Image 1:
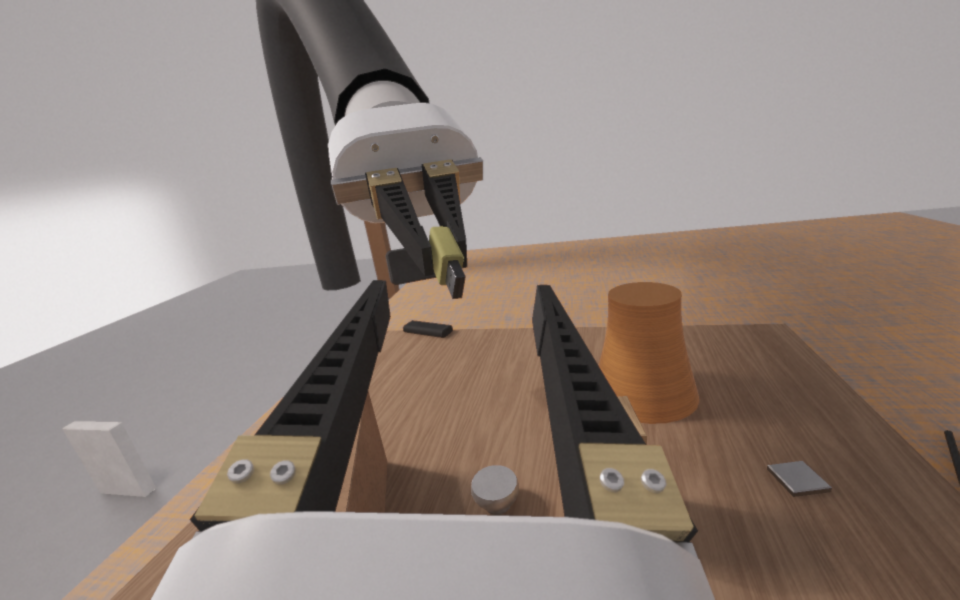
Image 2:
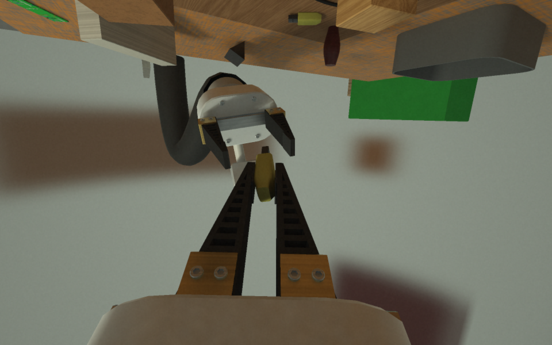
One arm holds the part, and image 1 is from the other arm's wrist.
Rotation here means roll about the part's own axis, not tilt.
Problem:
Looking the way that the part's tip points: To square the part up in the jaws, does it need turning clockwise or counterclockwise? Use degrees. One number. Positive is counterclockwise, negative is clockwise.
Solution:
-10
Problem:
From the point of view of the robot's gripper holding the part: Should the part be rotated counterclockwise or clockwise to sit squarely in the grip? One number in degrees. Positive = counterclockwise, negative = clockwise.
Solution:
-10
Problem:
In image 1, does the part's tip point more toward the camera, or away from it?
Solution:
toward
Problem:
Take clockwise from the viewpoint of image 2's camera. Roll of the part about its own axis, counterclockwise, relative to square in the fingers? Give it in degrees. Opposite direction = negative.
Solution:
10
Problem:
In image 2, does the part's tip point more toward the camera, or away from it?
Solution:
away
